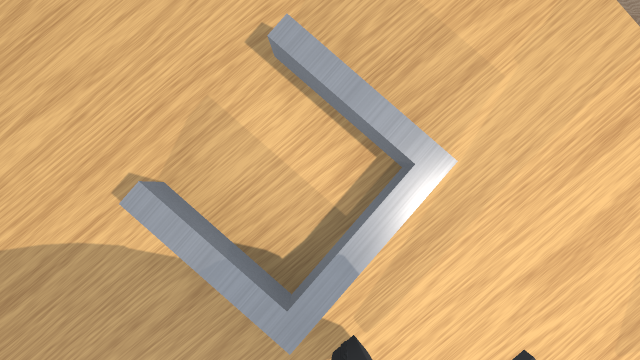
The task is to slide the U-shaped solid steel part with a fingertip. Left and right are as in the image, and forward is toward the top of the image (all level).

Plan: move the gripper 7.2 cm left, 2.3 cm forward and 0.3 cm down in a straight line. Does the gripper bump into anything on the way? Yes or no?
Yes
